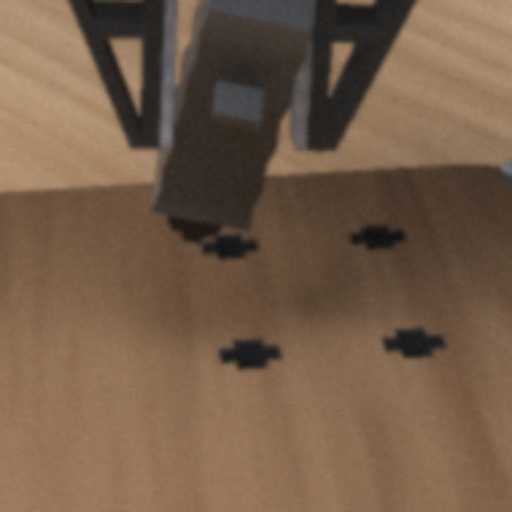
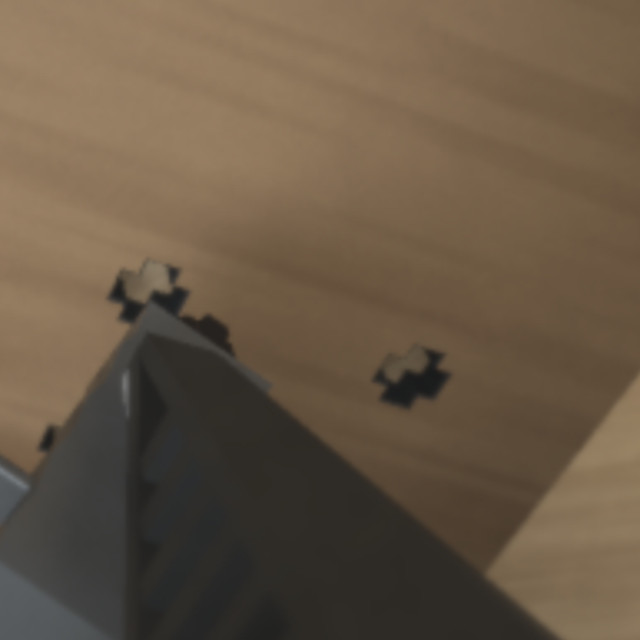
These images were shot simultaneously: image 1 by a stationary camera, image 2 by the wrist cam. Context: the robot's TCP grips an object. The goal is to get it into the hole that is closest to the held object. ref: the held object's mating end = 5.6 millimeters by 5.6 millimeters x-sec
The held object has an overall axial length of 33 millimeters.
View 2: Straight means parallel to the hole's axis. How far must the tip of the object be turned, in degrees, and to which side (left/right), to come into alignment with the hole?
25 degrees, left
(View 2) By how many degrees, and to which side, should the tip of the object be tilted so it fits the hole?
25° to the left
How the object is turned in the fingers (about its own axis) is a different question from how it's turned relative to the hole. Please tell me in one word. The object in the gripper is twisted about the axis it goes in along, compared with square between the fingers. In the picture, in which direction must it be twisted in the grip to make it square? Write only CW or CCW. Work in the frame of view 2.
CCW
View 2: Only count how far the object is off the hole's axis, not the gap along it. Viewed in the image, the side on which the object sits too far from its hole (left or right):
Right
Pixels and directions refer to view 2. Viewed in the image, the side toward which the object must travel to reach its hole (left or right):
Left
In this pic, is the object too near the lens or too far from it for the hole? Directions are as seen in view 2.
Too near
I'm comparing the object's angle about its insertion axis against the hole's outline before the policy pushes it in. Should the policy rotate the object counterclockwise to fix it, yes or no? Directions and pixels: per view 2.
Yes.
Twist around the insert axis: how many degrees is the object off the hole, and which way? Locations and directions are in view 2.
7°, clockwise
